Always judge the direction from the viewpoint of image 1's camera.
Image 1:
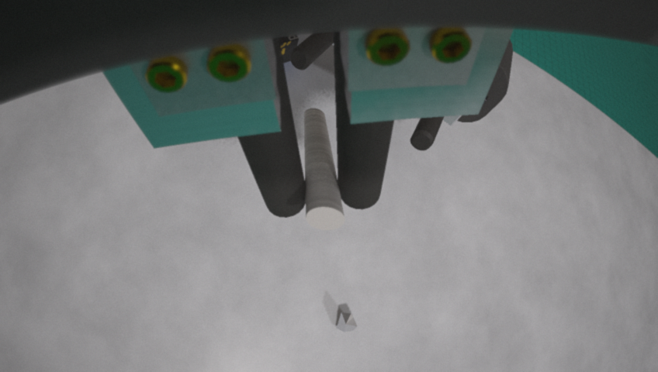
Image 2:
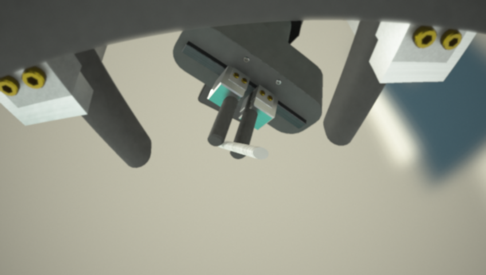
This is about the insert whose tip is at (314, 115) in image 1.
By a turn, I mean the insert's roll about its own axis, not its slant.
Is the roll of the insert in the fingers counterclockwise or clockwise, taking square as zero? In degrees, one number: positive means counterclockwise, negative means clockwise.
-17
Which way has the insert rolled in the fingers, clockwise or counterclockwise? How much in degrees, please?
17° clockwise
